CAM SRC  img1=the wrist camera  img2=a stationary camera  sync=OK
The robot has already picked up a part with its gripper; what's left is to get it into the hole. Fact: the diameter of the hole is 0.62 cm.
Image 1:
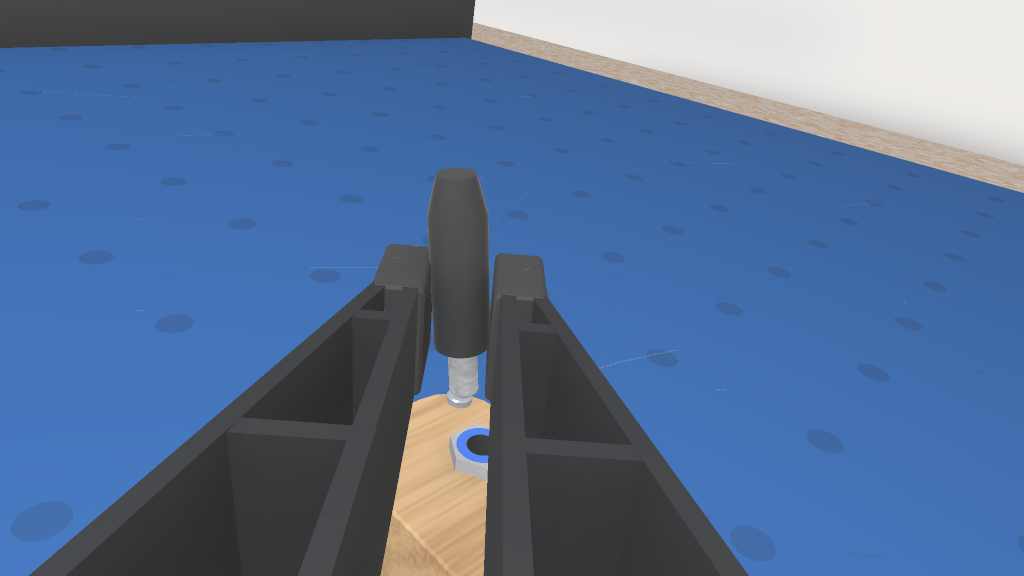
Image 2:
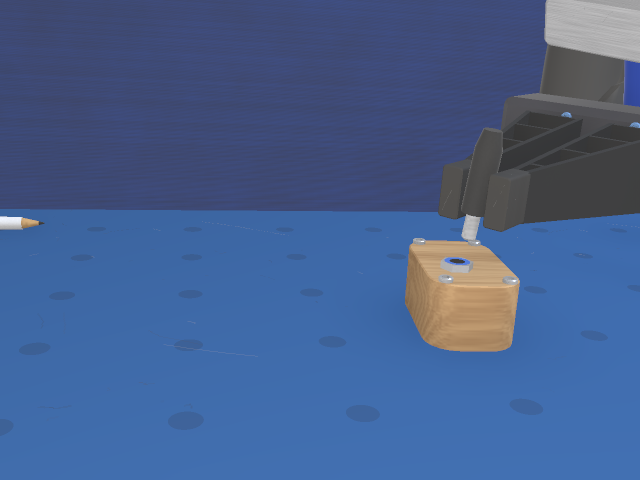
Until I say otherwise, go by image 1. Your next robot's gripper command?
Swing the part's tail end 8° right, pivoting on its tip. Shift the part 0.0049 m right and 0.0019 m towards the camera. Then push it straight in.
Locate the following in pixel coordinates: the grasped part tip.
(464, 392)
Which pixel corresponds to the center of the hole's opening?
(482, 445)
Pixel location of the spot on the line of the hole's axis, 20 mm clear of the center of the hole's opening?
(494, 360)
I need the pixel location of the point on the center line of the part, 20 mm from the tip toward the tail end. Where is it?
(460, 299)
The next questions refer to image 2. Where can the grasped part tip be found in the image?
(468, 238)
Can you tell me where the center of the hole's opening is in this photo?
(457, 261)
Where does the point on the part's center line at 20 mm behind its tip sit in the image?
(479, 190)
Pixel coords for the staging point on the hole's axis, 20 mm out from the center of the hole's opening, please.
(462, 212)
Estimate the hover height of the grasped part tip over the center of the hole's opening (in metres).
0.0106
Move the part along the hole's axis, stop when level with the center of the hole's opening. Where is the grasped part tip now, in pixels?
(465, 265)
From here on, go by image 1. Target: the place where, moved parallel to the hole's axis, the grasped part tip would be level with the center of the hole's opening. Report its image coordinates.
(458, 435)
